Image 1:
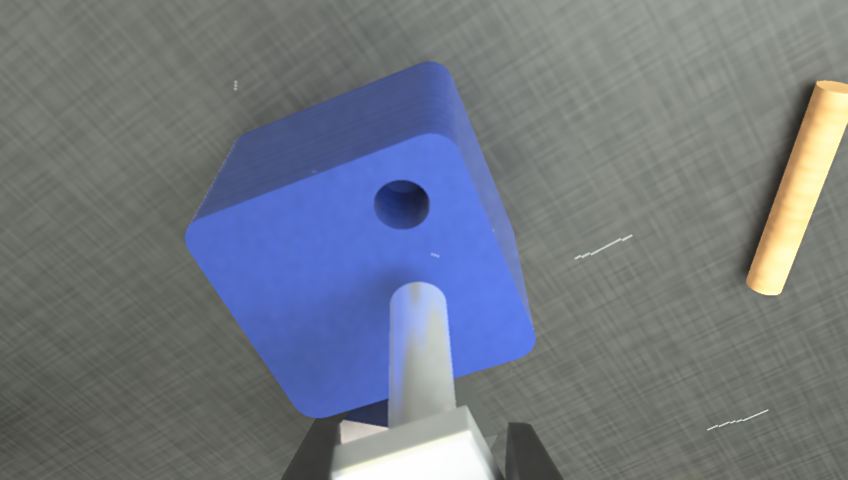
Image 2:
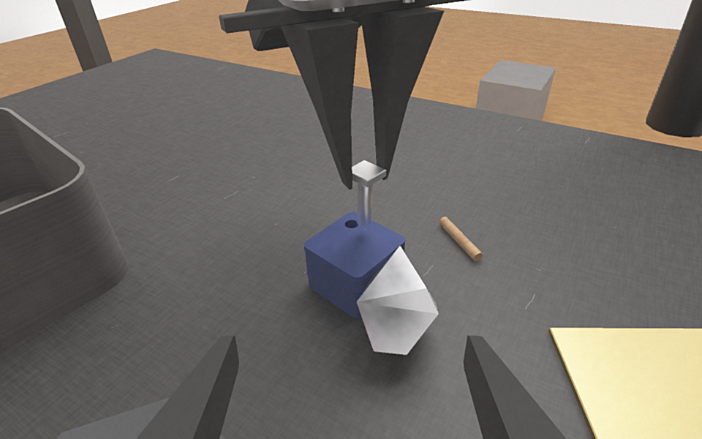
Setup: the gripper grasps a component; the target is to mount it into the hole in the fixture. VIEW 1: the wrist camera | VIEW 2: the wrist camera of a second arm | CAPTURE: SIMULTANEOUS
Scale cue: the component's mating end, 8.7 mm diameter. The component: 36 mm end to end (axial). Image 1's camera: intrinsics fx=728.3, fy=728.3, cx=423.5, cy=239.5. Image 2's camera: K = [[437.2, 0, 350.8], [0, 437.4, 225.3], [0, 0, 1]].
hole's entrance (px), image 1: [401, 205]
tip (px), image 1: [418, 304]
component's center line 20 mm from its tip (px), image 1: [421, 397]
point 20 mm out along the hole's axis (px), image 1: [398, 276]
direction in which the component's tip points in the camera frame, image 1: [-0.03, -0.53, 0.85]
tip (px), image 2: [363, 221]
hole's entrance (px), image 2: [351, 224]
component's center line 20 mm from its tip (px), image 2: [364, 194]
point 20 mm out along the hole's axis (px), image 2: [350, 198]
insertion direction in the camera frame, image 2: [0.02, 0.79, 0.61]
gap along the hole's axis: 9 mm
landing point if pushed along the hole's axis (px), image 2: [363, 233]
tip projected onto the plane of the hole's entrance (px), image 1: [418, 271]

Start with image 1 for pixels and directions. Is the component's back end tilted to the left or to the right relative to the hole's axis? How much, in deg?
1.8° right

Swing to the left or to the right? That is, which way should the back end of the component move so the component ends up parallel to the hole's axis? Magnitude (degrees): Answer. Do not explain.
1.8° left

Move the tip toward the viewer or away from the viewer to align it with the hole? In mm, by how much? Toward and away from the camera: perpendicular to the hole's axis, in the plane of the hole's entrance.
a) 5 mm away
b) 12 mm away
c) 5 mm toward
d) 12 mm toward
d

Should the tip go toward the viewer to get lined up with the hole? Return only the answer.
yes

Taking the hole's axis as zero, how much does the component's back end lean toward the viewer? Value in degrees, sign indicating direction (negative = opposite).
-0.9

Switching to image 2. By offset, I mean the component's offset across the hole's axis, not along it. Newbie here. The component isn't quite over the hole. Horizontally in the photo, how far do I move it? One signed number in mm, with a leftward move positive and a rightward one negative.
+8 mm
